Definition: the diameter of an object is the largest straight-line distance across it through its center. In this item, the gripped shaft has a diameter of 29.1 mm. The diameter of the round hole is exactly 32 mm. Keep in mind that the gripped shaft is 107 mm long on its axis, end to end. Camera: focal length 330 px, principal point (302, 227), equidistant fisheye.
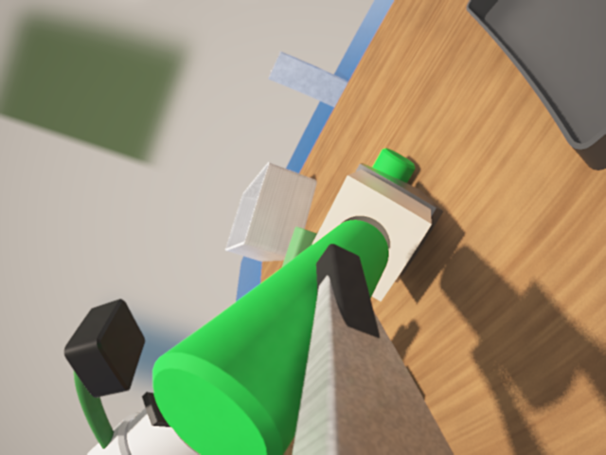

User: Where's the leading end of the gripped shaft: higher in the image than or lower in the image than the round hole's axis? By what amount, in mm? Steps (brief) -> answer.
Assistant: Leading end at (357, 251), round hole at (361, 244)
Gap along the axis ≈ 29.3 mm
Pushed straight in, it lands at (369, 233)
Its miss has a component of 11.8 px up in the image
Scale that way ≈ 1.8 px/mm
Offset = 11.8 / 1.8 = 6.6 mm
Final answer: higher, 6.6 mm
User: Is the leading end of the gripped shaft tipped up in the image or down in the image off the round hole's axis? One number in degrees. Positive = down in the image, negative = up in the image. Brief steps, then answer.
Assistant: Leading end at (357, 251)
50 mm back along its center line: (318, 298)
If it were straight, that would be at (324, 301)
The difference has a component of 2.3 px up in the image
At about 2.82 px/mm, that's 2.3 / 2.82 = 0.8 mm
Its back end leans asin(0.8 / 50) = 1° that way, so its leading end points down in the image
Final answer: 1
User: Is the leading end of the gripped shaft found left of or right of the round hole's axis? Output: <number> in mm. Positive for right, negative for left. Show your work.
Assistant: Leading end at (357, 251), round hole at (361, 244)
Gap along the axis ≈ 29.3 mm
Pushed straight in, it lands at (369, 233)
Its miss has a component of 7.2 px right
Scale that way ≈ 1.84 px/mm
Offset = 7.2 / 1.84 = 3.9 mm
Final answer: 3.9
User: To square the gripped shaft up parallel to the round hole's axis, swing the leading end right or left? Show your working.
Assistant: Leading end at (357, 251)
50 mm back along its center line: (318, 298)
If it were straight, that would be at (324, 301)
The difference has a component of 5.6 px left
At about 3.1 px/mm, that's 5.6 / 3.1 = 1.8 mm
Its back end leans asin(1.8 / 50) = 2° that way, so its leading end points right
Final answer: left
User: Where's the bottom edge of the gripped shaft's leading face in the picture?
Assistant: (356, 276)
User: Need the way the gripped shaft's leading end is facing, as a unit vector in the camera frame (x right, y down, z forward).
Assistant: [0.39, -0.23, 0.89]
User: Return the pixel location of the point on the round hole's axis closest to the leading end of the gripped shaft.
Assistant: (348, 263)
